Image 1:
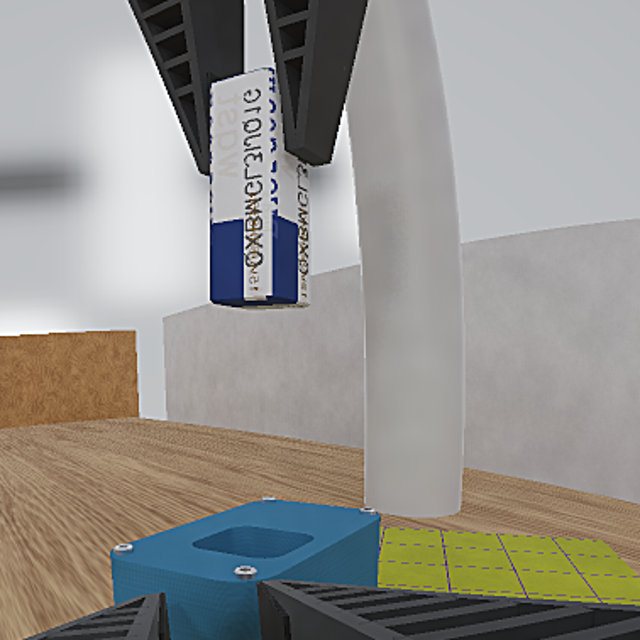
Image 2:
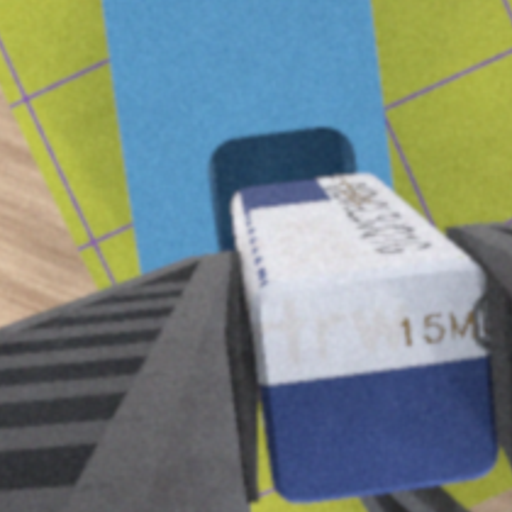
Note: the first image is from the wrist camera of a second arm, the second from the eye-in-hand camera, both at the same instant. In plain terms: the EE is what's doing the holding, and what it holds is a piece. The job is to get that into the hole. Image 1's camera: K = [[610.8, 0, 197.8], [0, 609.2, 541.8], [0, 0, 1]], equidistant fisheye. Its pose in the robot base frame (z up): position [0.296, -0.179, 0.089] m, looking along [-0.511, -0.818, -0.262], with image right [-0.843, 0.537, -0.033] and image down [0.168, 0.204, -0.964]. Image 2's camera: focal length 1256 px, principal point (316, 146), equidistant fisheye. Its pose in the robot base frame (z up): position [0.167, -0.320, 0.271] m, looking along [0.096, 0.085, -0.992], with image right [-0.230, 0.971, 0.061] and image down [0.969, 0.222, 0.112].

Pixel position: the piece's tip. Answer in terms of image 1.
(261, 305)

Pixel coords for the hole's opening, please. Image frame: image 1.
(254, 540)

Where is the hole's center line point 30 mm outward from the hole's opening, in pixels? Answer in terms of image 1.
(252, 427)

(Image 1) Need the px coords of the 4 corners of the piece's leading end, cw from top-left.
(210, 303), (273, 299), (309, 307), (250, 310)

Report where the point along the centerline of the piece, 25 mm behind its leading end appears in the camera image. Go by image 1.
(260, 212)

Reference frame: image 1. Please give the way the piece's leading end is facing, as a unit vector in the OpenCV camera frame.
[0.00, 0.96, 0.27]

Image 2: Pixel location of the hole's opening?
(287, 205)

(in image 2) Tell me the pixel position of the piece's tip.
(313, 254)

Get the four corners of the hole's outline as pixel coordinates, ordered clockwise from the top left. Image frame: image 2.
(203, 141), (351, 122), (369, 267), (223, 287)

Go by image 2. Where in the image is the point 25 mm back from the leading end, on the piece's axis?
(333, 293)

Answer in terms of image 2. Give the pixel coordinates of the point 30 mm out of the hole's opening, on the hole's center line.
(294, 235)

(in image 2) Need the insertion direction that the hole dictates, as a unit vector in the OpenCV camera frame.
[-0.06, -0.11, 0.99]

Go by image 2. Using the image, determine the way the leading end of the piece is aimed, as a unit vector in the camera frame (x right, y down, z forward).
[-0.09, -0.09, 0.99]

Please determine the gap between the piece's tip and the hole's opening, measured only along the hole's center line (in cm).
6.2

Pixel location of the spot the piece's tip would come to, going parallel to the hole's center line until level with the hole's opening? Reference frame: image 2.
(293, 186)

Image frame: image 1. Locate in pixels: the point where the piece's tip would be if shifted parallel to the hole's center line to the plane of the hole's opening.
(265, 538)

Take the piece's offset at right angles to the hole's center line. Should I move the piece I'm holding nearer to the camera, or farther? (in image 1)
I should move it nearer.

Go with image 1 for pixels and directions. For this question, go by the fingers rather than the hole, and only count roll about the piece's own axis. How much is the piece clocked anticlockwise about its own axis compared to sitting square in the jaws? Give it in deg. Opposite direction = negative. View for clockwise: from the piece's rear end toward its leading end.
0.0

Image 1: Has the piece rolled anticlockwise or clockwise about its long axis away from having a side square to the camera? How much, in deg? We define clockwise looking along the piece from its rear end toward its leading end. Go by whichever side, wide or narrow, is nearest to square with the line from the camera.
32.3 degrees clockwise

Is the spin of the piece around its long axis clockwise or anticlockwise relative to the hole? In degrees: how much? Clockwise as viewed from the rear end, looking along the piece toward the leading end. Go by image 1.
1.1 degrees clockwise

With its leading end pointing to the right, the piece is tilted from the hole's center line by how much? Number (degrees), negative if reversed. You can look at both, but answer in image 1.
-2.0
